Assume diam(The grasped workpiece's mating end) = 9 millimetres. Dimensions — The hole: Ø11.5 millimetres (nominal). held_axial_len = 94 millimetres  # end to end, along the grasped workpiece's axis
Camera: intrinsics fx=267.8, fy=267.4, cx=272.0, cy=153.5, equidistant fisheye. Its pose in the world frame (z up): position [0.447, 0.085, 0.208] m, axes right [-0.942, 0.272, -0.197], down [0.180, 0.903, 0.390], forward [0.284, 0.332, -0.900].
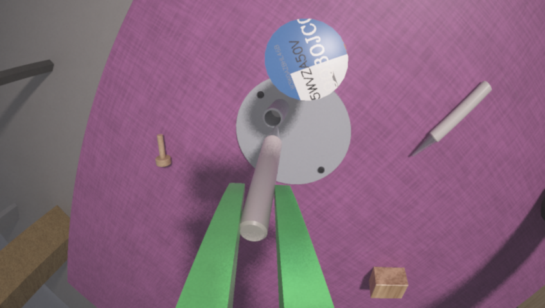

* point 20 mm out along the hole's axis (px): (266, 126)
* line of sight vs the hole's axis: 19°
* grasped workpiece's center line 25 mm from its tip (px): (272, 144)
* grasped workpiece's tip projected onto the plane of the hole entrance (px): (279, 121)
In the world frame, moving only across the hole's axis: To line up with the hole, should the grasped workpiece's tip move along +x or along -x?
+x
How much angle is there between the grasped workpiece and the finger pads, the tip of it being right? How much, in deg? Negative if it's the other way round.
+7
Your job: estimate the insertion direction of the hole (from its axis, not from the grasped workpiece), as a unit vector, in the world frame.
[0.00, 0.00, -1.00]
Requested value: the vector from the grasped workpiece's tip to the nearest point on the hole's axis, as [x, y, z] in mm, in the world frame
[3.8, -3.5, 0.0]
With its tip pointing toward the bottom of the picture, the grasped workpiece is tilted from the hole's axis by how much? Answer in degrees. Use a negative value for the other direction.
-7
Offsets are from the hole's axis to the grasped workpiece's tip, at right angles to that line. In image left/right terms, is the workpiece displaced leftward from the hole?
No
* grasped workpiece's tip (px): (276, 126)
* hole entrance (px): (272, 118)
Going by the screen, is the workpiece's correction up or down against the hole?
The correction is up on the screen.
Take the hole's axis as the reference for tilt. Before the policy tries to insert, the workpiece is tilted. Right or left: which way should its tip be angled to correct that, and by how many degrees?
Right, 5 degrees
